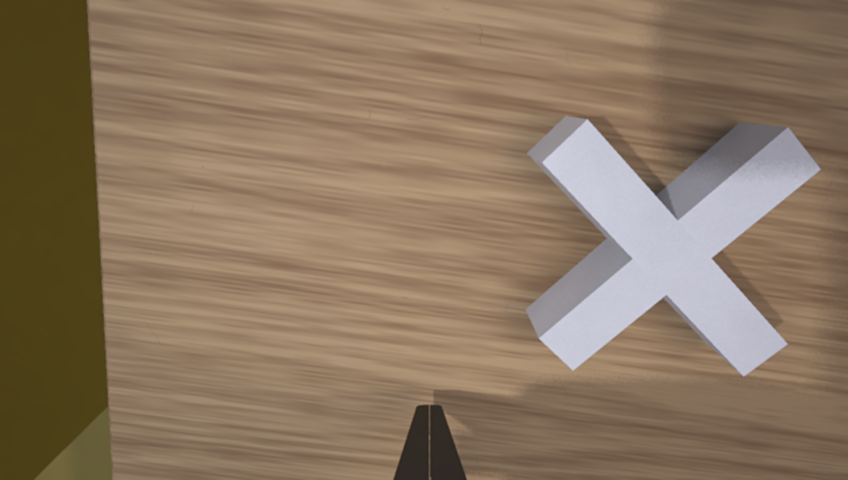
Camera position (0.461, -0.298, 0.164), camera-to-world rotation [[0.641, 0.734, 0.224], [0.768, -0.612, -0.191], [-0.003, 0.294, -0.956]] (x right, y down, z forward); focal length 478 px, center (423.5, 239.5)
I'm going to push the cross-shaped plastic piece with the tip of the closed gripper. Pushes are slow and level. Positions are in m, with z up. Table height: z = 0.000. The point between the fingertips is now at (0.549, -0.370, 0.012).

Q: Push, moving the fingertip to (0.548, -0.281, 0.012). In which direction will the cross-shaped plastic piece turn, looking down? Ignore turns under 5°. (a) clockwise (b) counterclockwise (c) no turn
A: c
